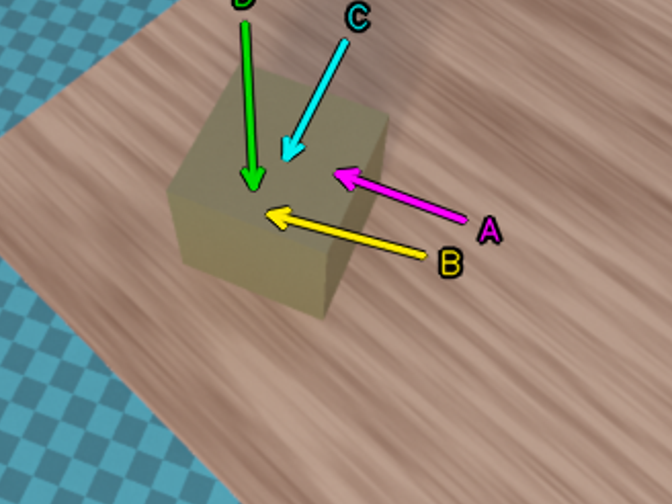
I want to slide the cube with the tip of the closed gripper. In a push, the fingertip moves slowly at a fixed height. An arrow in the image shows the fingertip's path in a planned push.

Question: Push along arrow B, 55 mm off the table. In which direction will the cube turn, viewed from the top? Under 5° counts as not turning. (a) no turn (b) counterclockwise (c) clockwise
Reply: c
